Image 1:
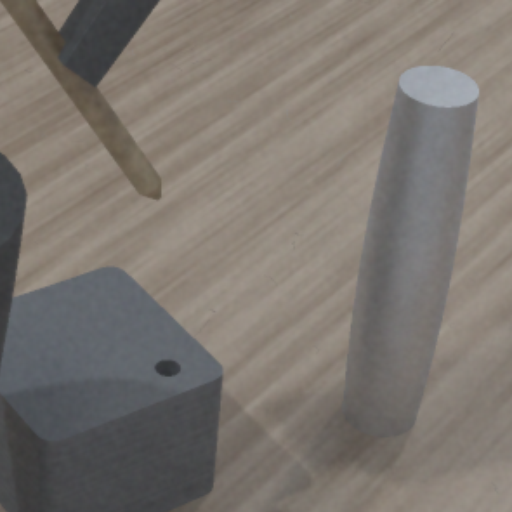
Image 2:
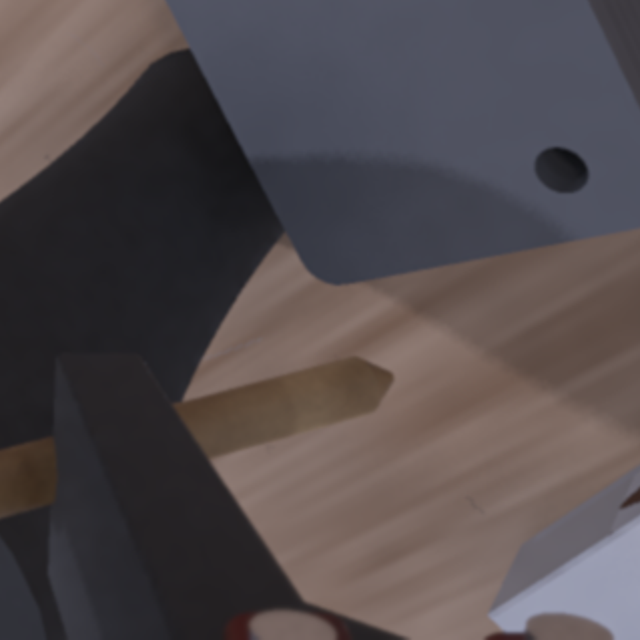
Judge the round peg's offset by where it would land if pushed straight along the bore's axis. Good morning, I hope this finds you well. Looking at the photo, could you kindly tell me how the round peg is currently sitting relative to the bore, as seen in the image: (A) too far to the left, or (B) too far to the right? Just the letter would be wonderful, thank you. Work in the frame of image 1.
A

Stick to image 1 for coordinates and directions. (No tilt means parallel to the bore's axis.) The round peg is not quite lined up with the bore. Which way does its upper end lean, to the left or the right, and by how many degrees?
To the left, 34°

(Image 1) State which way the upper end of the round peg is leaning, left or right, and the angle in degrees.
Left, 34 degrees

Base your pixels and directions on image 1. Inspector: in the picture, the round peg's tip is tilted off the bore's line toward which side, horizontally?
Right

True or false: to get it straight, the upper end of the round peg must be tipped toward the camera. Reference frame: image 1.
True
